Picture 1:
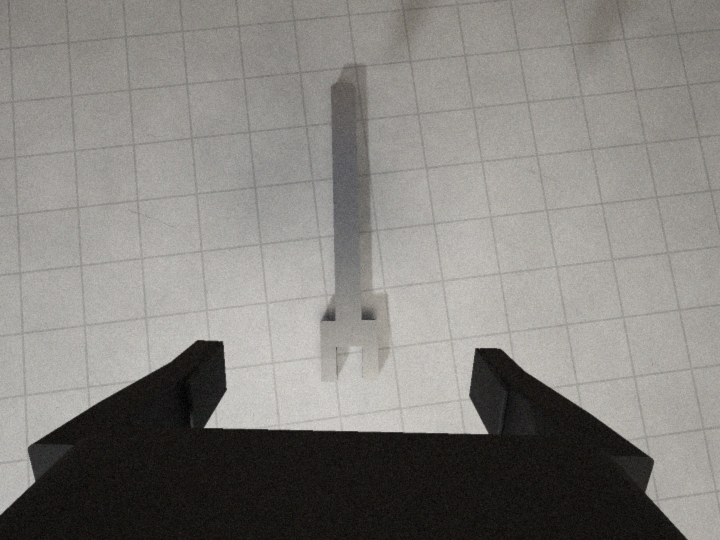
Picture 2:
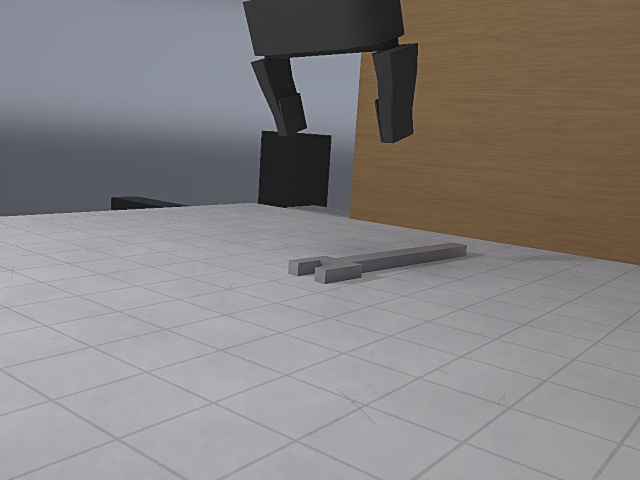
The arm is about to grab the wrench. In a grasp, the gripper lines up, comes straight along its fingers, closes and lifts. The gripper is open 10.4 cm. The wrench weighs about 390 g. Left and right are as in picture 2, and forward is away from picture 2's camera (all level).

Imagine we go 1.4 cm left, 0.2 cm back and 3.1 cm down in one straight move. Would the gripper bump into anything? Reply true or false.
false
